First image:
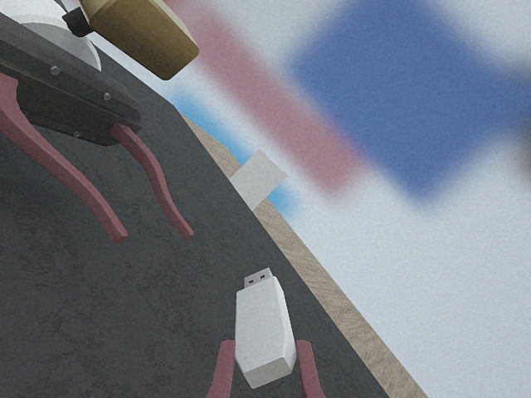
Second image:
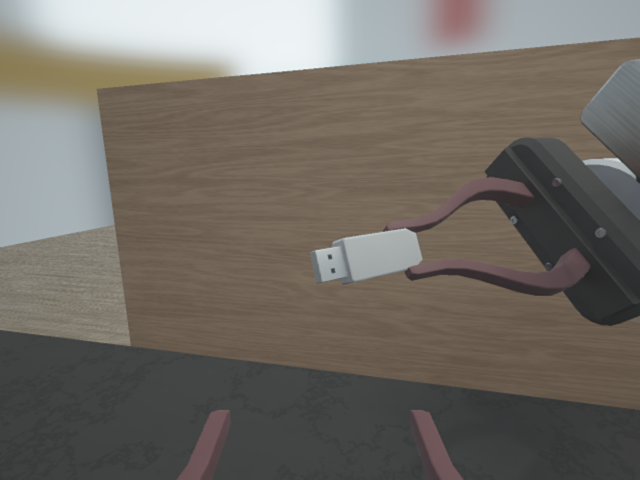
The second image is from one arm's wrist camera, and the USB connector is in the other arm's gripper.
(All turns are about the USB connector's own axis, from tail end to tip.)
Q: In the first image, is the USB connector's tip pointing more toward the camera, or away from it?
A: Away
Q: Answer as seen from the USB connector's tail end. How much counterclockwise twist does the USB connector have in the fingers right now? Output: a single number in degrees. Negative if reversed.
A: 24
